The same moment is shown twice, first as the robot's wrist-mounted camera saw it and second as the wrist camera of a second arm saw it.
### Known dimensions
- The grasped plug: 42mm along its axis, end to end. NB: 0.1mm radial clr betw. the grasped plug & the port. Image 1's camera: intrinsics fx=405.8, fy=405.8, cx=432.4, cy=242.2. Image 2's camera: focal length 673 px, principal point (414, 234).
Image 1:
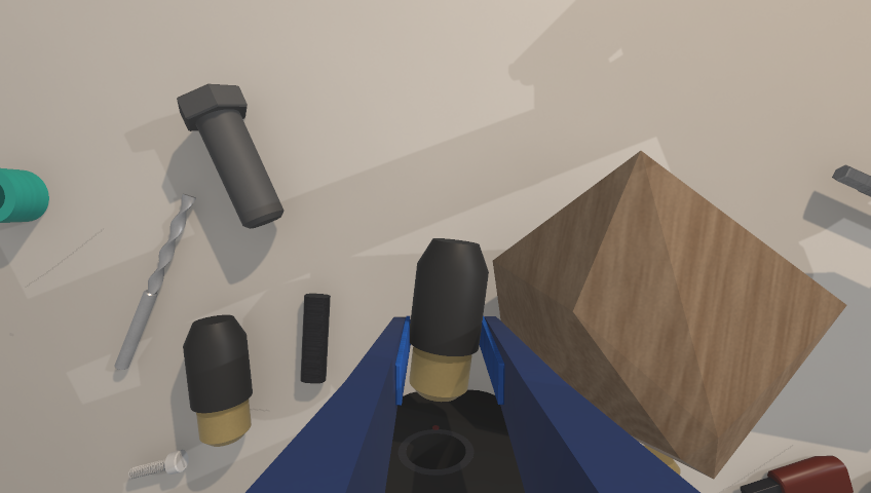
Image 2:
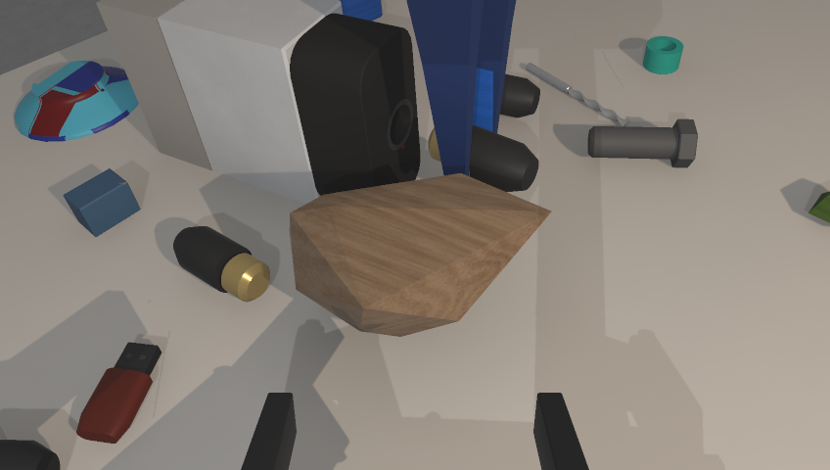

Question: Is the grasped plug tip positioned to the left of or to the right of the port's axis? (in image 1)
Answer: Right
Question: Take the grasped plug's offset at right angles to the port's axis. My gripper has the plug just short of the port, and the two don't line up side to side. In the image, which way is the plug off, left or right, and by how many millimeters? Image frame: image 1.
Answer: Right, 1 mm
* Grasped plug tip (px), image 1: (437, 391)
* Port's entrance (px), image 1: (435, 450)
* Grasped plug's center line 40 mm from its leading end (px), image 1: (455, 249)
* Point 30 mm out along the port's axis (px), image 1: (434, 345)
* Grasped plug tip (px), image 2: (436, 137)
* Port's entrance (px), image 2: (400, 124)
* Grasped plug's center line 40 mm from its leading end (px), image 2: (525, 172)
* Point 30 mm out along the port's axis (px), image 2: (467, 143)
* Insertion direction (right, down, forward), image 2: [-0.88, -0.30, 0.38]
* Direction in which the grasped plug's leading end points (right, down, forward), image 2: [-0.81, -0.39, 0.45]
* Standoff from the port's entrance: 17 mm
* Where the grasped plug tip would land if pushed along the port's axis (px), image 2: (399, 127)
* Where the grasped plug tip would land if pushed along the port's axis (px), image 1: (438, 448)
